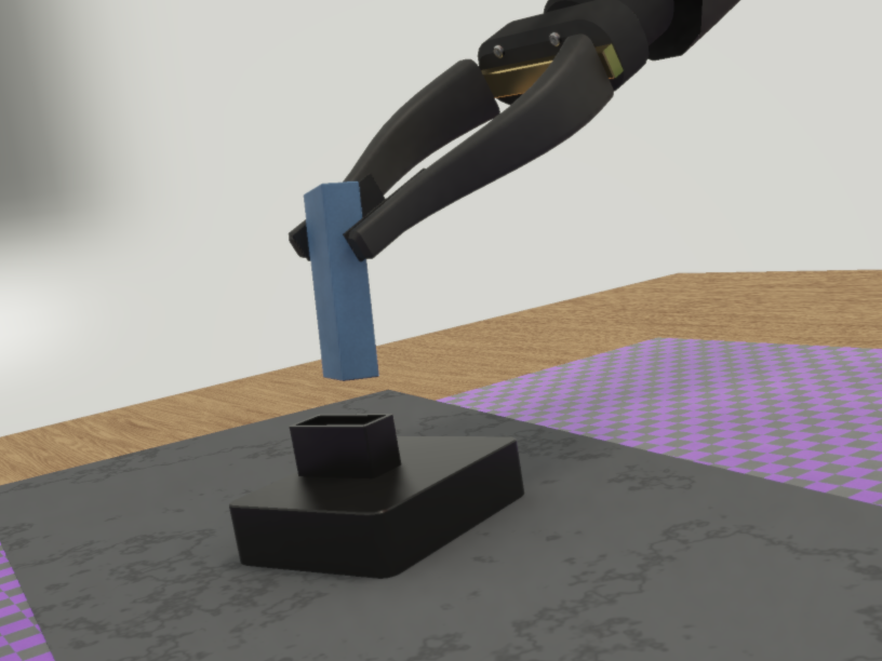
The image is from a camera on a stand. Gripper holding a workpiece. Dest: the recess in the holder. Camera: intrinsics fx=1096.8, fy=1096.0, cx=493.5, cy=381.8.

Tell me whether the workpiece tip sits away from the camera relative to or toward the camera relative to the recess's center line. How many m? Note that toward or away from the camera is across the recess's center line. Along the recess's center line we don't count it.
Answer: Toward, 0.0027 m

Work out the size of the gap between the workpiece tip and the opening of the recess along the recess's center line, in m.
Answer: 0.0152 m

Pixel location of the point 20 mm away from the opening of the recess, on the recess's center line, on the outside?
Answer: (330, 366)

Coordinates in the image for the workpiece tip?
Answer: (350, 377)

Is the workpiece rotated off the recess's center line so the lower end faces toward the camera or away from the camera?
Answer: Toward

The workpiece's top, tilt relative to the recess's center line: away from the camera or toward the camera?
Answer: Away

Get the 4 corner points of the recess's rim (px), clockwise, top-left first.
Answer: (294, 425), (319, 415), (387, 414), (363, 425)

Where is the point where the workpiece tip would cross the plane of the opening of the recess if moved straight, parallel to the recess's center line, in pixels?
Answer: (357, 418)

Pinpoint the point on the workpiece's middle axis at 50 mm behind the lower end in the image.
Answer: (335, 237)

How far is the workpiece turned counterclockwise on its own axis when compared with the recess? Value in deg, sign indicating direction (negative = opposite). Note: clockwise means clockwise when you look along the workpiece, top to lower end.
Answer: -36

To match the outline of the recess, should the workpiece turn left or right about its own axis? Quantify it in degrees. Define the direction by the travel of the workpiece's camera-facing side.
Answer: Right, 36°

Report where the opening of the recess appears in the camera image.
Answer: (340, 420)

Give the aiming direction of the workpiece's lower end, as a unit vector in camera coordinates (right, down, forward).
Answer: [0.10, 0.99, 0.08]

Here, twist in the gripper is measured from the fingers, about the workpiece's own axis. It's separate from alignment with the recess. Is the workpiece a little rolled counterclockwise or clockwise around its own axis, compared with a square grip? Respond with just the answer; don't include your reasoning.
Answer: Clockwise

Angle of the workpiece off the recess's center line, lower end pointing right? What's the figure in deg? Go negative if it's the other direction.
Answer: -4

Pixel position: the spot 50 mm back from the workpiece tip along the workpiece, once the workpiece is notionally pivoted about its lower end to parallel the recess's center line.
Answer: (325, 238)
